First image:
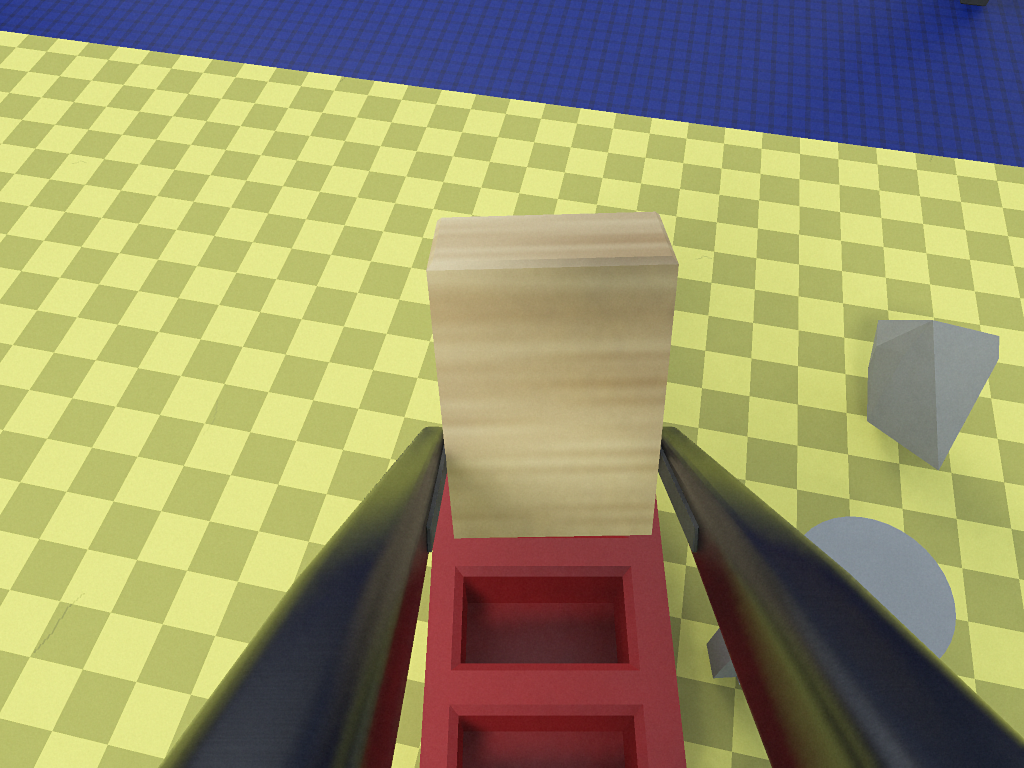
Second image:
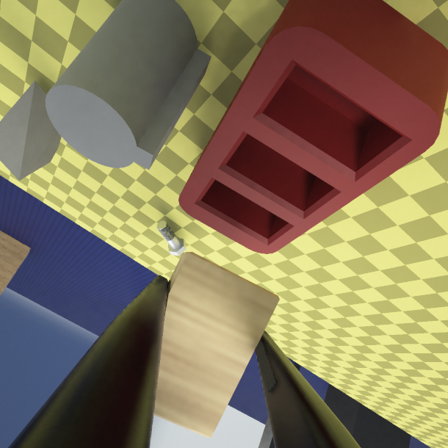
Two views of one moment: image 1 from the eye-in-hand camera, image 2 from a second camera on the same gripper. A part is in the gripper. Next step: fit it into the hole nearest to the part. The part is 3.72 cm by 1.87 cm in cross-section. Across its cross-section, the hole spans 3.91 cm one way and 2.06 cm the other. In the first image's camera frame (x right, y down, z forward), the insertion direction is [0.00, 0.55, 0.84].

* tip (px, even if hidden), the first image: (550, 505)
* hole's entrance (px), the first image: (544, 616)
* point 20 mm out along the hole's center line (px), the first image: (547, 588)
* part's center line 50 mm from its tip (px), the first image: (550, 279)
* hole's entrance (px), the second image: (276, 179)
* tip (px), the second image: (230, 272)
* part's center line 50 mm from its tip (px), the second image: (171, 391)
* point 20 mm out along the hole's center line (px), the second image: (260, 219)
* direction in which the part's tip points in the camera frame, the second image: [0.44, -0.90, 0.00]
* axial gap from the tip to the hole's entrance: 40.8 mm
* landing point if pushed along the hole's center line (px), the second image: (264, 191)
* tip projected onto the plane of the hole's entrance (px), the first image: (543, 575)

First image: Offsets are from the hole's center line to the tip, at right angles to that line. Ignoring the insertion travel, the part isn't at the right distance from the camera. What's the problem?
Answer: It's too far from the camera.

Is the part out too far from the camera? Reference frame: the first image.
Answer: Yes

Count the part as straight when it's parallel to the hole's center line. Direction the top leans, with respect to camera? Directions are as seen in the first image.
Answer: Away from the camera.

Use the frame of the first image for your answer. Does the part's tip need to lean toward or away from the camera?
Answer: It needs to lean away from the camera.

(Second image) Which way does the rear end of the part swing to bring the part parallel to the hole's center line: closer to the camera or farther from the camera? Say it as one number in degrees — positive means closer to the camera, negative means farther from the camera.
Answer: 21.8

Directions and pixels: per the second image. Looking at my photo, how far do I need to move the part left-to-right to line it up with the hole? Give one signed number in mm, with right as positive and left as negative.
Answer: +2.7 mm
